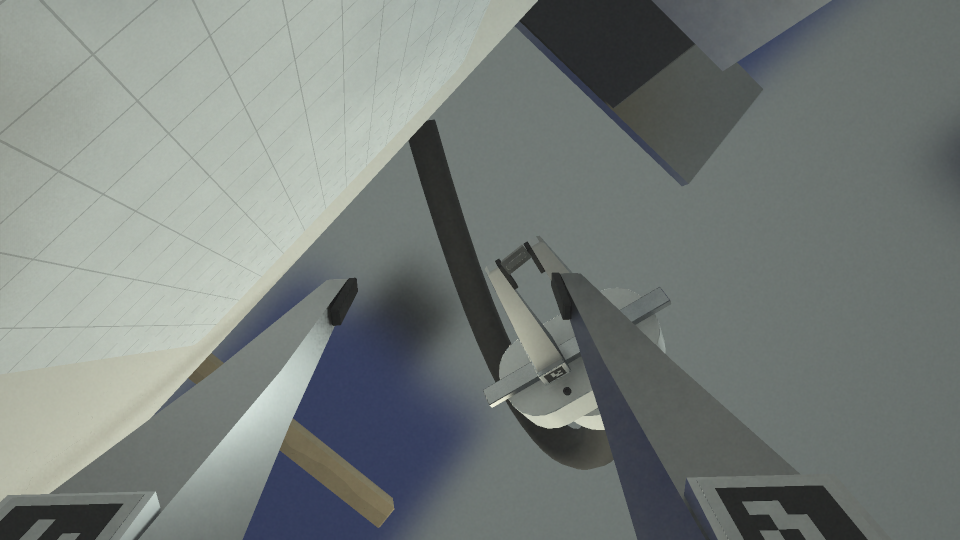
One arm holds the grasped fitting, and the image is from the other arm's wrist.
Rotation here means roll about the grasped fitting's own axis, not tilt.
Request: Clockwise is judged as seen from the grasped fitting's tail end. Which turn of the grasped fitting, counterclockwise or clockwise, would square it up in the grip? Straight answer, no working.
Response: counterclockwise

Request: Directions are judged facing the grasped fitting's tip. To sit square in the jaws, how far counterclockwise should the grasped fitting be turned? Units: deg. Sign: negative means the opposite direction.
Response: -7
